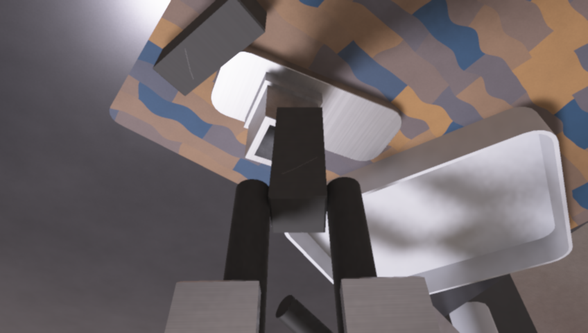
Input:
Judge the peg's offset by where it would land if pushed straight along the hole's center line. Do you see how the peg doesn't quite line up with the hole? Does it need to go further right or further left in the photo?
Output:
It needs to go further left.

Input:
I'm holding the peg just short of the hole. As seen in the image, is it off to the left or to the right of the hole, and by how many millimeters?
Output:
To the right, 9.0 mm

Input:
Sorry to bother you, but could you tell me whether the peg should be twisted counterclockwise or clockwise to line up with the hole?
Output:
Clockwise

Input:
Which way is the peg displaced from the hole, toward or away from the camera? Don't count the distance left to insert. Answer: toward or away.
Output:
toward

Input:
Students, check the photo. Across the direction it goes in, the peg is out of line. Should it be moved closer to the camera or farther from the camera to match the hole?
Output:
Farther

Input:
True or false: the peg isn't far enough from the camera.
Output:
True

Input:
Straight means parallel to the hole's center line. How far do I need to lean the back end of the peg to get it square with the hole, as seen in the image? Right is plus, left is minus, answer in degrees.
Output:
2°

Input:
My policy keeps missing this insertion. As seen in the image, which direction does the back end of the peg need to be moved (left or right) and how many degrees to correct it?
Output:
Right, 2 degrees
